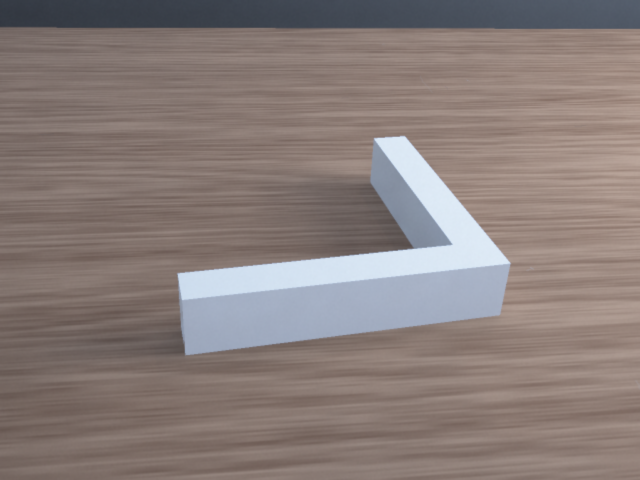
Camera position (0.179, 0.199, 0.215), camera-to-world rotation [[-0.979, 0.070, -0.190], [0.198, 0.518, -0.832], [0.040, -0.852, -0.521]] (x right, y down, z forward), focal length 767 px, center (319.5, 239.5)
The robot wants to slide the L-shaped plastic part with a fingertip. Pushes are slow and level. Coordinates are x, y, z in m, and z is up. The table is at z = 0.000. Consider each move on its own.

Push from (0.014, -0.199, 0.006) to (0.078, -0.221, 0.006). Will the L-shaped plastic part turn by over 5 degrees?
Yes.

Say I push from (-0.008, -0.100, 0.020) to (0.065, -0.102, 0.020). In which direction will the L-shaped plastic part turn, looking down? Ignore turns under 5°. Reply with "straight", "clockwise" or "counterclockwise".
straight

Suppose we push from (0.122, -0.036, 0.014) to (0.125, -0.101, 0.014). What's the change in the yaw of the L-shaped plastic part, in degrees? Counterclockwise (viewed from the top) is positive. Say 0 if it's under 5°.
-21

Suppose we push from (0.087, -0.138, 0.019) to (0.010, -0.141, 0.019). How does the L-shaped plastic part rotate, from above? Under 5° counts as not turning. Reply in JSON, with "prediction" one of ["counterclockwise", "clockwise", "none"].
{"prediction": "clockwise"}

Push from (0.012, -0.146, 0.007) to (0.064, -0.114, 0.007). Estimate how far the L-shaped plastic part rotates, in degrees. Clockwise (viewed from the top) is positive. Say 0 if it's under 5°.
0

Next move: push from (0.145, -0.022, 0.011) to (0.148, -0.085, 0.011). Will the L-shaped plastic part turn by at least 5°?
Yes.

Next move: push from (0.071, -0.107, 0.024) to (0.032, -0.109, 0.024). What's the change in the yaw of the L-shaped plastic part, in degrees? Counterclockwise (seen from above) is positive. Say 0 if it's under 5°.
0

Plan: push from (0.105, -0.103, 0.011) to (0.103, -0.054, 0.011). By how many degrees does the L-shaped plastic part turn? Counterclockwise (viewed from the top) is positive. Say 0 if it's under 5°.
13

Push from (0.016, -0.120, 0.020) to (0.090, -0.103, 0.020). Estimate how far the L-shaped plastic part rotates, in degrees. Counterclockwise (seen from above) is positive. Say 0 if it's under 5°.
0

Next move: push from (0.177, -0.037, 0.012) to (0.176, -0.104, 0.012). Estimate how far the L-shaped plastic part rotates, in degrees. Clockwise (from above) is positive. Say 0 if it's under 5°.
21
